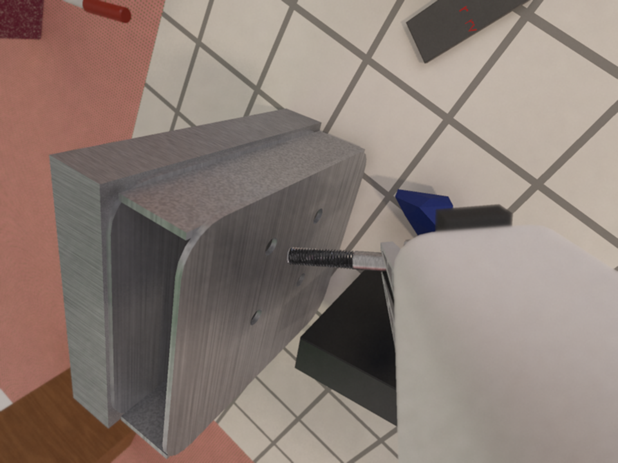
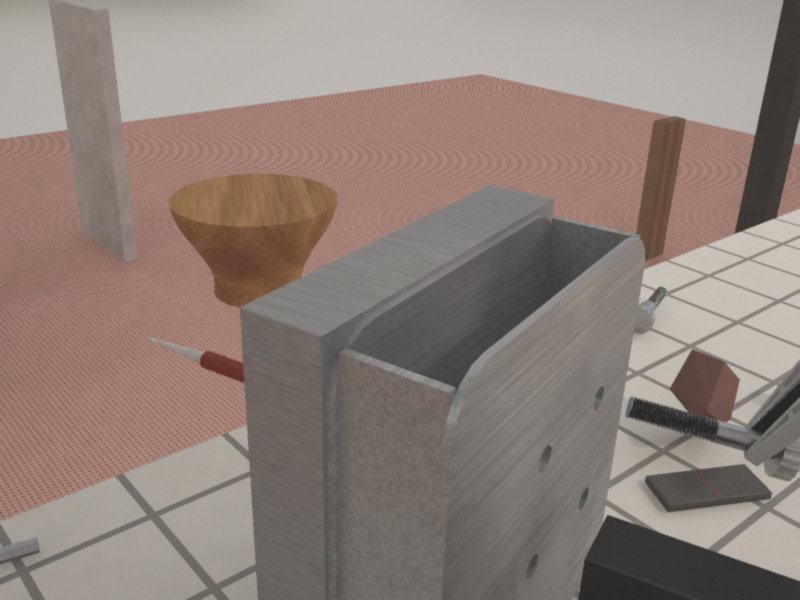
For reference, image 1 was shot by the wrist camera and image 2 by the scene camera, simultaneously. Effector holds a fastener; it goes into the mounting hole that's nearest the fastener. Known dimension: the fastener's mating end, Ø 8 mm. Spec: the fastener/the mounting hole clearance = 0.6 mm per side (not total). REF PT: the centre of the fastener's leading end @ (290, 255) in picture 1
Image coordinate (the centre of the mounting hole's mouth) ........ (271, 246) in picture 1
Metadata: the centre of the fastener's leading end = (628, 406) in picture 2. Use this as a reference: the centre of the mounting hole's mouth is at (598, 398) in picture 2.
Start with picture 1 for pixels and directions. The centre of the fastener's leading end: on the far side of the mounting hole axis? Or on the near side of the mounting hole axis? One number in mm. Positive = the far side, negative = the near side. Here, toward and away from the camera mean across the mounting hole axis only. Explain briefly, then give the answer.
Picture 1: tip at (290, 255), mounting hole at (271, 246)
Picture 2: tip at (628, 406), mounting hole at (598, 398)
Let g be the gap along the axis, d the offset away from picture 1's camera, and s the offset downward in picture 1
s ≈ -0.6 mm
In picture 1 it looks 9.3 mm out along the axis: 0.91 g + 0.4 d = 9.3
In picture 2 it looks -0.7 mm across the axis (down is positive): 1.0 d - 0.09 s = -0.7
Solving: g = 10.6 mm, d = -0.8 mm
=> -0.8

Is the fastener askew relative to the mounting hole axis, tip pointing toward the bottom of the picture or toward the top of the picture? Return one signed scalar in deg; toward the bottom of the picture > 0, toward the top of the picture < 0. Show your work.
Tip at (290, 255)
30 mm back along its center line: (356, 260)
If it were straight, that would be at (349, 287)
The difference has a component of 27.6 px toward the top of the picture
At about 2.41 px/mm, that's 27.6 / 2.41 = 11.5 mm
Its back end leans asin(11.5 / 30) = 23° that way, so its tip points toward the bottom of the picture
=> +23
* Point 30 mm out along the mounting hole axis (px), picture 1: (327, 277)
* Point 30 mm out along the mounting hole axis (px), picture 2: (684, 427)
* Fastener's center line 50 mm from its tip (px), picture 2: (776, 448)
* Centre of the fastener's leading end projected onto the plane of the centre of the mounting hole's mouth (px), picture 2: (599, 397)
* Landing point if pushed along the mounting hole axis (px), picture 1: (271, 245)

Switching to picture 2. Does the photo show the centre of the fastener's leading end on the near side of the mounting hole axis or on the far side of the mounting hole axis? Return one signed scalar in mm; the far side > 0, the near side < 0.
+0.6
